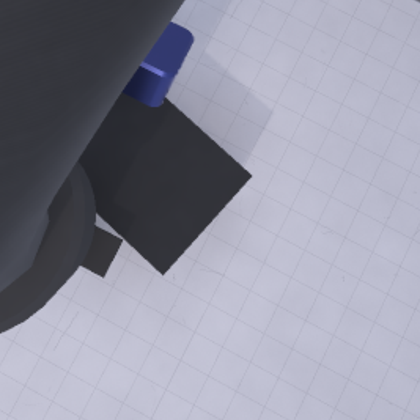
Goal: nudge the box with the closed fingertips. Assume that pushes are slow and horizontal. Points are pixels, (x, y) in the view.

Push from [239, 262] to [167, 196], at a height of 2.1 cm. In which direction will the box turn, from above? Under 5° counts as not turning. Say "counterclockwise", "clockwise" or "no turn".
no turn
